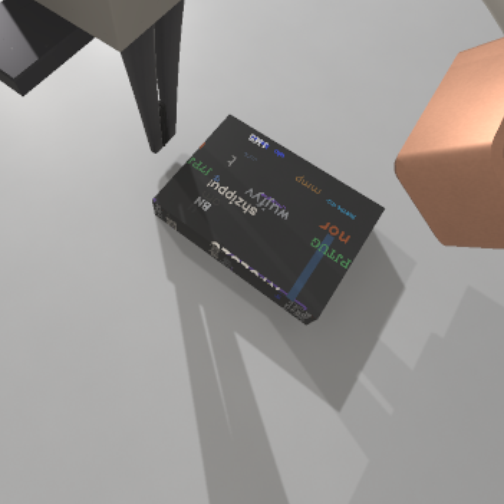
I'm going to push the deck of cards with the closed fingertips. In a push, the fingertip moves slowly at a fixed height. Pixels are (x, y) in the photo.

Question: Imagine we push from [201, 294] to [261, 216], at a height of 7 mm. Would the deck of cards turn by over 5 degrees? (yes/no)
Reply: no

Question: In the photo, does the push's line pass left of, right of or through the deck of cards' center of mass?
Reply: Through it

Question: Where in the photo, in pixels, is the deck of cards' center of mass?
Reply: [265, 211]

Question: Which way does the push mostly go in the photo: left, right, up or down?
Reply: up
